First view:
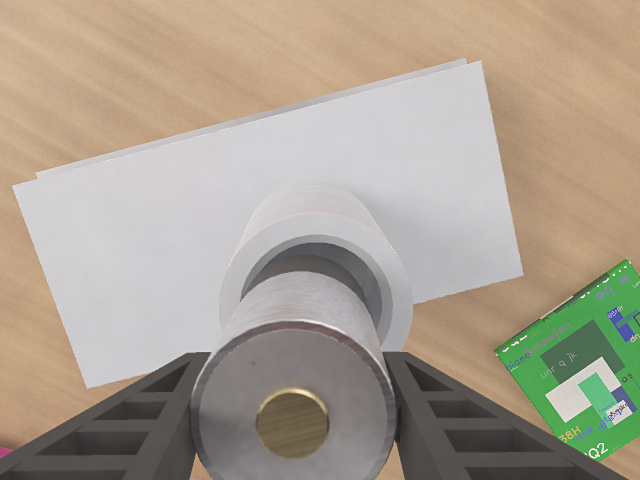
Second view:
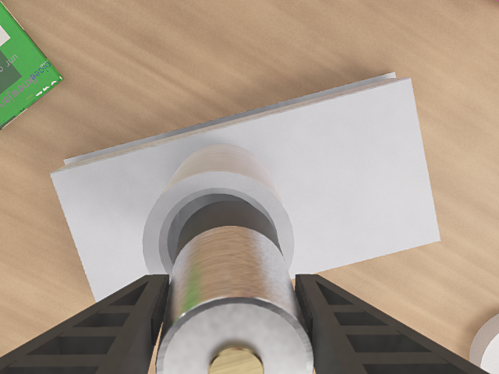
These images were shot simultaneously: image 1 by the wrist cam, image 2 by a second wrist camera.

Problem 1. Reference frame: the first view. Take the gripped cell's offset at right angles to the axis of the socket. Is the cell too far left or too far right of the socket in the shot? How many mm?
Left, 2.5 mm
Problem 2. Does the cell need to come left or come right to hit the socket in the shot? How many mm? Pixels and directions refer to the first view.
Right, 2.5 mm
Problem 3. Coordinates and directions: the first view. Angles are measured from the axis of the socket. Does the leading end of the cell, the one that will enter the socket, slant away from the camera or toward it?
away
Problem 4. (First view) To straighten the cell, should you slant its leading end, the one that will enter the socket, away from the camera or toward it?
toward
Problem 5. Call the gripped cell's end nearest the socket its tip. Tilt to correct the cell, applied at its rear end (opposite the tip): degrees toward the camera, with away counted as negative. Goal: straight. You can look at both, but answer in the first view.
-4°
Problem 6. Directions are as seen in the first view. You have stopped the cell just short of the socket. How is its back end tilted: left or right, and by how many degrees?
Left, 2°
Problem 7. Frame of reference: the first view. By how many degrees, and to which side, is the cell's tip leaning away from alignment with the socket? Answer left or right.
2 degrees, right
